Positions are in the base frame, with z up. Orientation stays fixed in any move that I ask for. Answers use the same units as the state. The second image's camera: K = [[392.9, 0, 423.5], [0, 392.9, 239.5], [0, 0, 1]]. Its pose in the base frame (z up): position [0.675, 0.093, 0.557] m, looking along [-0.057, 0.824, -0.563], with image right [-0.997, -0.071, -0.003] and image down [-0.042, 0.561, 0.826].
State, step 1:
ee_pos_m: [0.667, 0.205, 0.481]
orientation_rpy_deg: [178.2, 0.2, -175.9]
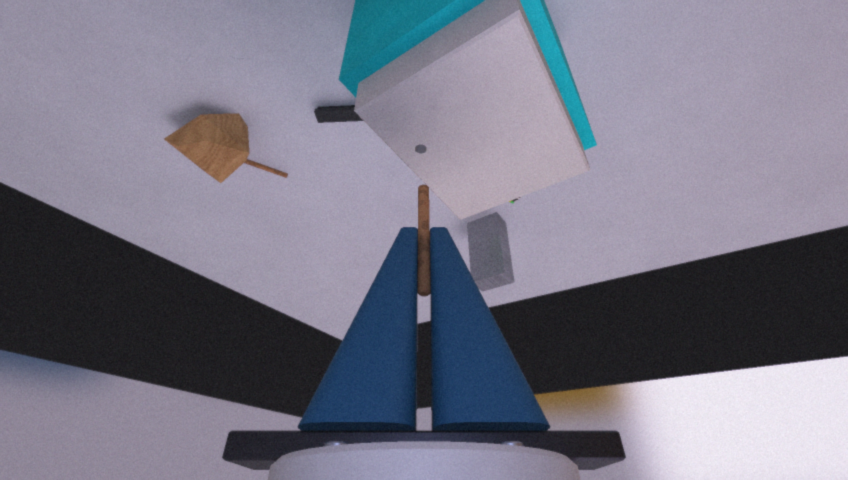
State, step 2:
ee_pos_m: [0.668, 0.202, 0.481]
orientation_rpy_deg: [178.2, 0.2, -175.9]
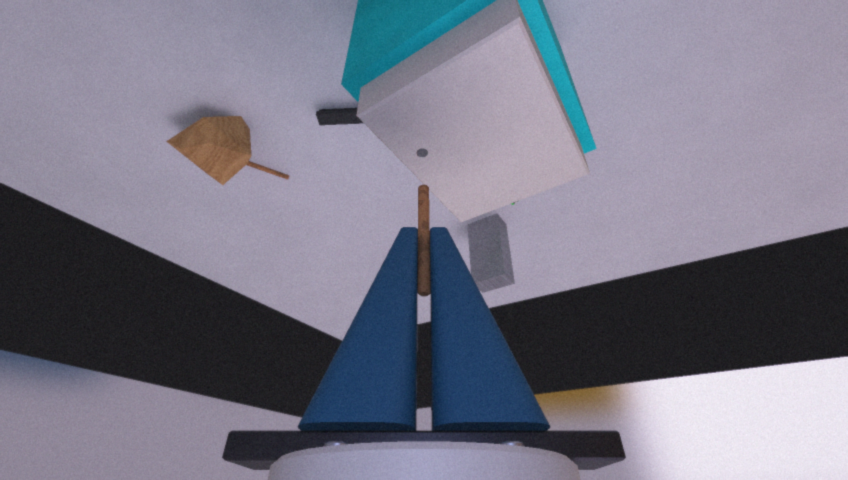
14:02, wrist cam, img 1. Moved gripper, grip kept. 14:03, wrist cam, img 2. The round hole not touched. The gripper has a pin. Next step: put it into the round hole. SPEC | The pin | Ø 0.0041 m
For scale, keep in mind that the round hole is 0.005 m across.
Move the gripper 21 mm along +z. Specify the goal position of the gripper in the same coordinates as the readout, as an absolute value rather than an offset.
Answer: [0.668, 0.202, 0.502]
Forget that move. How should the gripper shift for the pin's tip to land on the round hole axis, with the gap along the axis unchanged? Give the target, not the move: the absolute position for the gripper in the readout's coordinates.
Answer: [0.668, 0.209, 0.481]
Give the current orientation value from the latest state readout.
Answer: [178.2, 0.2, -175.9]
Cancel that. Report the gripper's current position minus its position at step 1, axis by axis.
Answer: [0.001, -0.003, 0.000]
